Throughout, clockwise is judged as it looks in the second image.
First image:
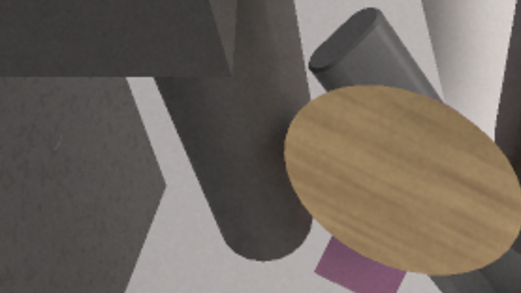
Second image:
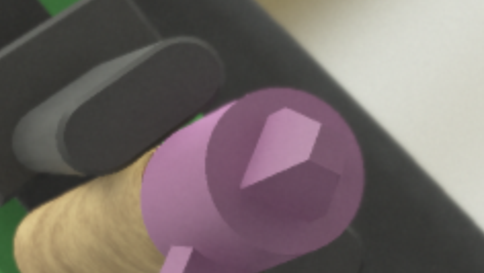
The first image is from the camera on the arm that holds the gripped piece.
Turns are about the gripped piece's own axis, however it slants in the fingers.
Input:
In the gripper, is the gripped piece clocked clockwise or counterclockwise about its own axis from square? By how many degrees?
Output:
26.3° counterclockwise
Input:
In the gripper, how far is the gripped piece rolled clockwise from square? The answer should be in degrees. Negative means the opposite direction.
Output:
-26.3
